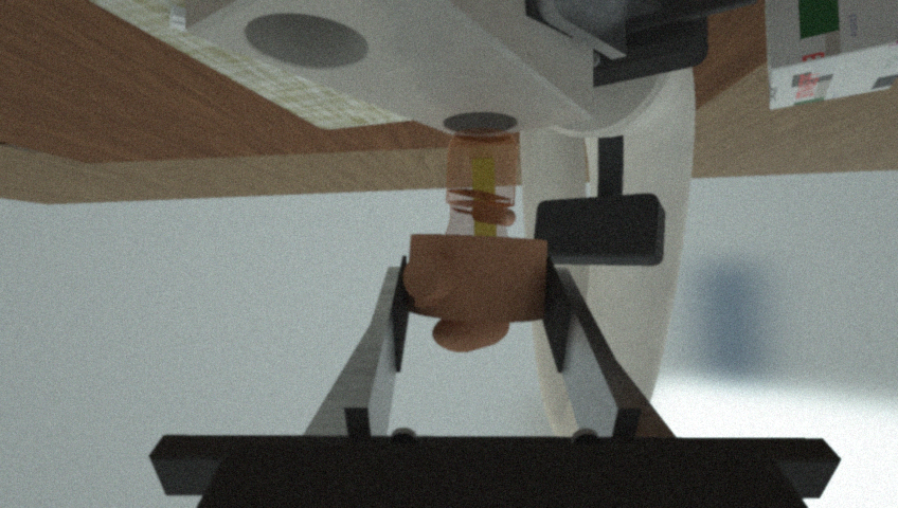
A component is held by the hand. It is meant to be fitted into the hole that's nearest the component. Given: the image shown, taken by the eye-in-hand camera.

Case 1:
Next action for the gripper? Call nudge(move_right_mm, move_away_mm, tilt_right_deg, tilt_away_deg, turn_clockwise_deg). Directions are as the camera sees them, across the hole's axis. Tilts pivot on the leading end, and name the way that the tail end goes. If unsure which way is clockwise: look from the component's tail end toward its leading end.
nudge(-1.2, -6.4, 3, 0, 0)
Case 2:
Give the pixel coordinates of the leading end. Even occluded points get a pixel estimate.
(483, 135)
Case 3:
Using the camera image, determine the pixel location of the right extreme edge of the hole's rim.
(516, 123)
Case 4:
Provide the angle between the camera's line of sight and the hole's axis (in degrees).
74°
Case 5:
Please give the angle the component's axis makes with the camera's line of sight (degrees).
75°
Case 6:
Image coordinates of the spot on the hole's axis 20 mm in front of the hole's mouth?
(479, 185)
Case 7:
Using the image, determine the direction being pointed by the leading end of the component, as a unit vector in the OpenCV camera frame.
[0.05, -1.00, 0.00]
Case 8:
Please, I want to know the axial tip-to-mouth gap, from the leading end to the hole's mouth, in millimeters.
2 mm
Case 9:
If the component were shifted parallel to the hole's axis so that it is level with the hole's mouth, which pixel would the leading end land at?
(483, 129)
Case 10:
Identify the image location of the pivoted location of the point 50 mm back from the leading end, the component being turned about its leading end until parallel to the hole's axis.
(483, 283)
